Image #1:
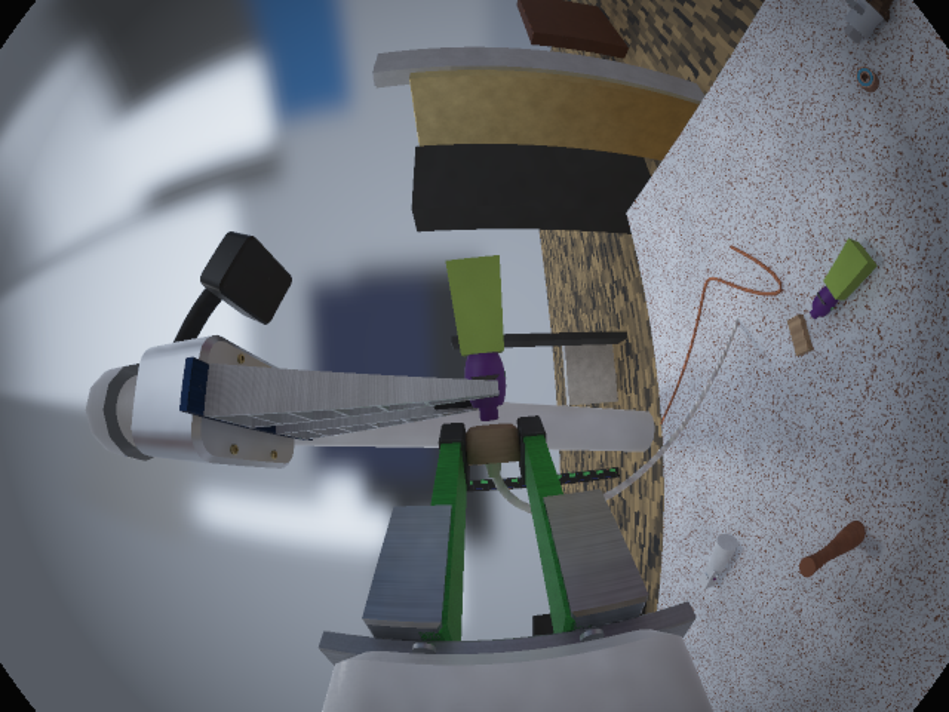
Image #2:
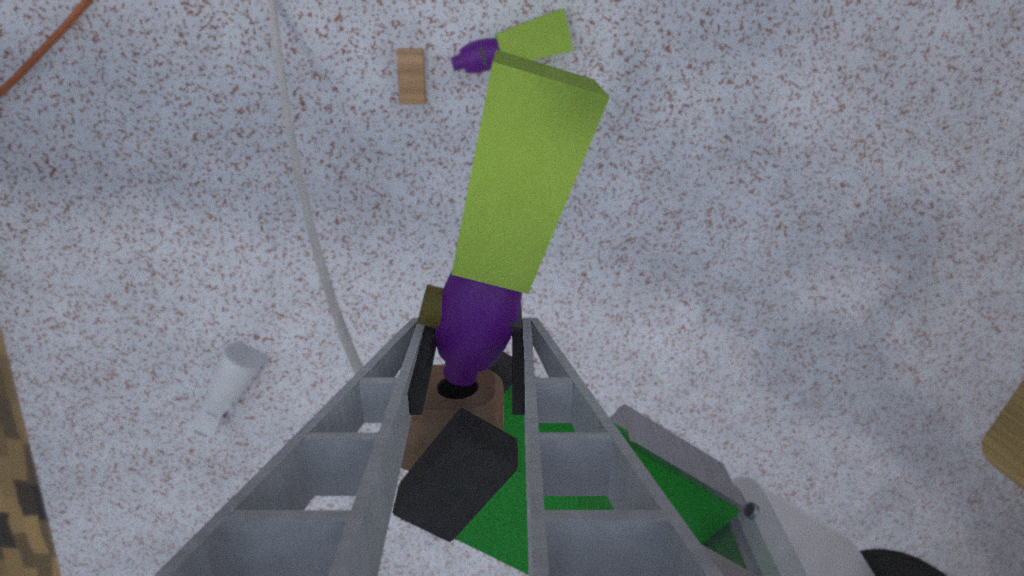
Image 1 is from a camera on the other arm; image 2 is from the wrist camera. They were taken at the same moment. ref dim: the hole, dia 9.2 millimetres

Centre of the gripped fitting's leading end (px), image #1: (489, 419)
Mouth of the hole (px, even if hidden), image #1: (490, 426)
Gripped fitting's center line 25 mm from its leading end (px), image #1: (483, 362)
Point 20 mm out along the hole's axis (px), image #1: (486, 382)
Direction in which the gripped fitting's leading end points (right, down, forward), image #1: [0.10, 0.99, -0.04]
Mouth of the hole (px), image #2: (457, 386)
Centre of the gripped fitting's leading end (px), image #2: (459, 375)
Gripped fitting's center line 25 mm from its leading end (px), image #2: (487, 281)
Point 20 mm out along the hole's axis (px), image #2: (454, 310)
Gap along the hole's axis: 3.1 mm
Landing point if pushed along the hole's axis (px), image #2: (459, 387)
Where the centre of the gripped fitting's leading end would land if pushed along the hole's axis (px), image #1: (490, 426)

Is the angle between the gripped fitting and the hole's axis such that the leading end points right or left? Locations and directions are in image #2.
Left

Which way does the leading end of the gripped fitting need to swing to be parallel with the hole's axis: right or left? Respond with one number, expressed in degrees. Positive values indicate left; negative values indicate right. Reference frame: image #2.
-16

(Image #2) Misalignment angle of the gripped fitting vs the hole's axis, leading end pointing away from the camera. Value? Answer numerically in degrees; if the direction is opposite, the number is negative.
+3

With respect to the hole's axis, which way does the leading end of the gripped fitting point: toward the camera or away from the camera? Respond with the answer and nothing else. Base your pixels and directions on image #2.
Away

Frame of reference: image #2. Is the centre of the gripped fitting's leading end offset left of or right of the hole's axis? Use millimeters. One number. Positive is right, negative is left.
+0.5

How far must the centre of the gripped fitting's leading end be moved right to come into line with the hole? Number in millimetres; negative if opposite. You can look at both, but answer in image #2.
-0.5

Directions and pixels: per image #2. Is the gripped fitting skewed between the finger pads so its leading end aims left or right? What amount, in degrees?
16 degrees left
